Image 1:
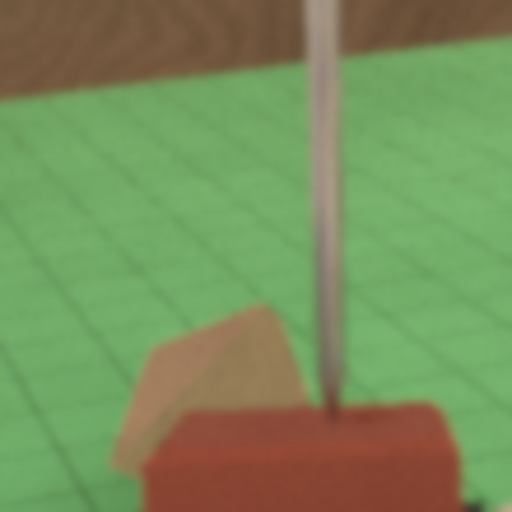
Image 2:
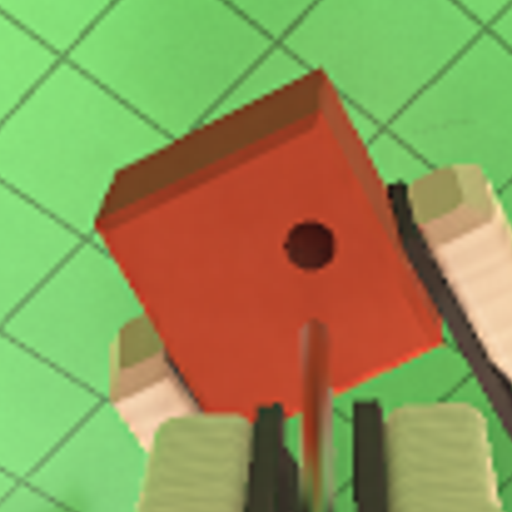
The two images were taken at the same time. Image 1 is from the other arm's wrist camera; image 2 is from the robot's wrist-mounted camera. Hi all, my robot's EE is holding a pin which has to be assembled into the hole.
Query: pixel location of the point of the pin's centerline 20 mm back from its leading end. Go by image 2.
(316, 399)

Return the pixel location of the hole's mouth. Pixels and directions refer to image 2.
(310, 246)

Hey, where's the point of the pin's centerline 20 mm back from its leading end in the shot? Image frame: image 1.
(326, 178)

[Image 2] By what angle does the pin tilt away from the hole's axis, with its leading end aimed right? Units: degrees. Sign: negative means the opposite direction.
-1

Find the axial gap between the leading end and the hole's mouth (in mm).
0.2

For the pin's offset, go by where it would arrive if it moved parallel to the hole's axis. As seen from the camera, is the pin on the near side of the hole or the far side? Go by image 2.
far

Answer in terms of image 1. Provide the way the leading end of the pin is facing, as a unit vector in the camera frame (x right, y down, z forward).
[0.02, 0.99, 0.11]

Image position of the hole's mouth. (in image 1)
(369, 416)

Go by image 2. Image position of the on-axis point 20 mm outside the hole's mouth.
(306, 318)

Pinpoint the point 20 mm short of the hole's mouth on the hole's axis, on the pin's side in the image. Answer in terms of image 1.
(359, 180)

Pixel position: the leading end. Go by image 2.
(314, 319)

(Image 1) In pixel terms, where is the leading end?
(332, 426)

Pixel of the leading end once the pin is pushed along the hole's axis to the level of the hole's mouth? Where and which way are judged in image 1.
(332, 428)

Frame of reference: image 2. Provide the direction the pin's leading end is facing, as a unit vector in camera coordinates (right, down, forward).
[-0.05, -0.34, 0.94]

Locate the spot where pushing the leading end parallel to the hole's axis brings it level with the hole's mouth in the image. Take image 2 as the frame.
(314, 318)
